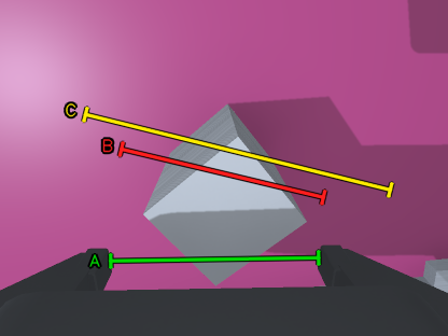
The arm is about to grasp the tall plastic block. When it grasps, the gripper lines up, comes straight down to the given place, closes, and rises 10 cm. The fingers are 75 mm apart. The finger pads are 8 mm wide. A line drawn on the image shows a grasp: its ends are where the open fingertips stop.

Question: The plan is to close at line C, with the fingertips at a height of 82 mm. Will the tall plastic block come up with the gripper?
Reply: No
